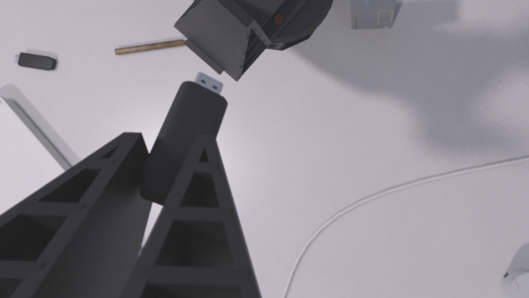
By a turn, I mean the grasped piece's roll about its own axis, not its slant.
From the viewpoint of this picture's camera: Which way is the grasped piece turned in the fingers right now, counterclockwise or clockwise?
Clockwise
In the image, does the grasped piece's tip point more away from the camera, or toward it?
Away
